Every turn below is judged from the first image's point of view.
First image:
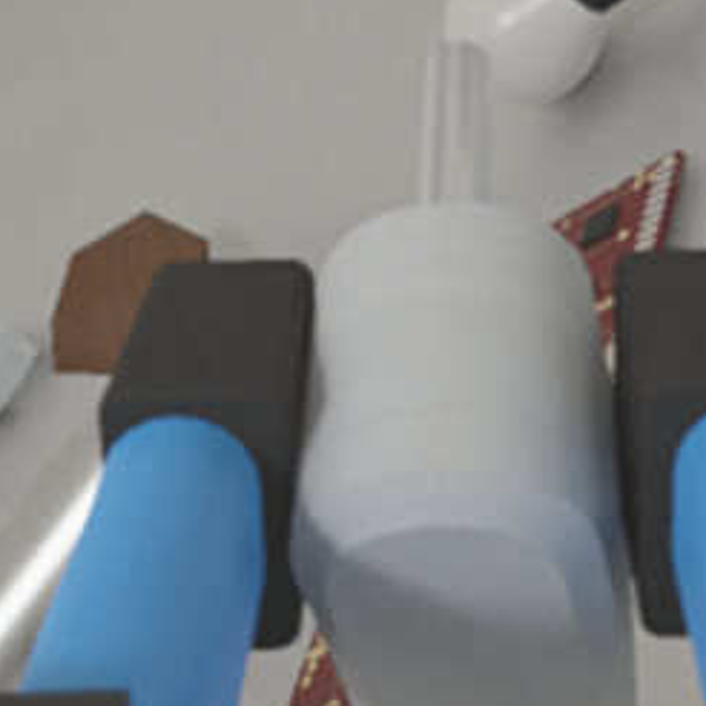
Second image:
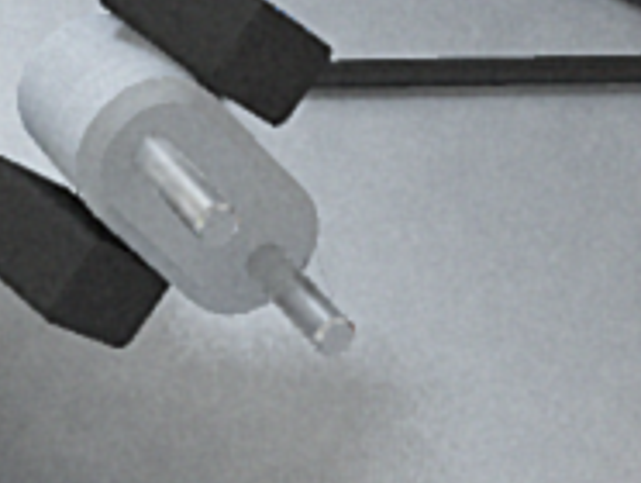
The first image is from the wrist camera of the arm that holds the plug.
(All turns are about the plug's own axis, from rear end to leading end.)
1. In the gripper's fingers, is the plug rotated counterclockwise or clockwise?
counterclockwise
